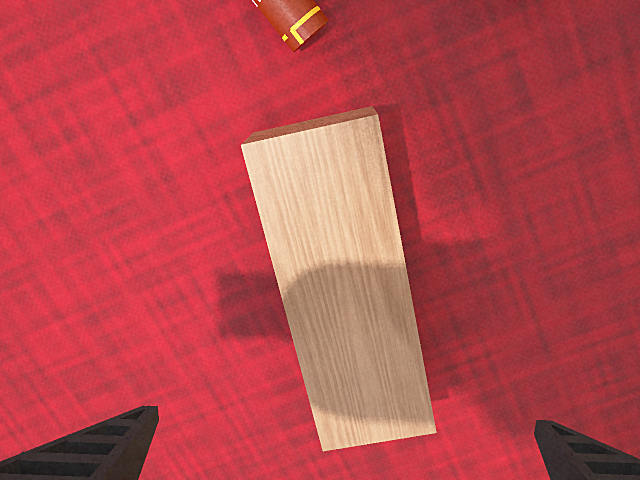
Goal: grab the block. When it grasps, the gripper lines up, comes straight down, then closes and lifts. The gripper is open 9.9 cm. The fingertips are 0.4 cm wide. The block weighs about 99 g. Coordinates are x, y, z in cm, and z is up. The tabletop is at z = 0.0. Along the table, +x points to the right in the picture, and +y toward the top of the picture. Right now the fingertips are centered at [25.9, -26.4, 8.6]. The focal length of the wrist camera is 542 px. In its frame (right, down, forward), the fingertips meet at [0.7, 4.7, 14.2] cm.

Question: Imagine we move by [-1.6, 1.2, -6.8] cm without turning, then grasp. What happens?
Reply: It's held firmly, and lifts cleanly.
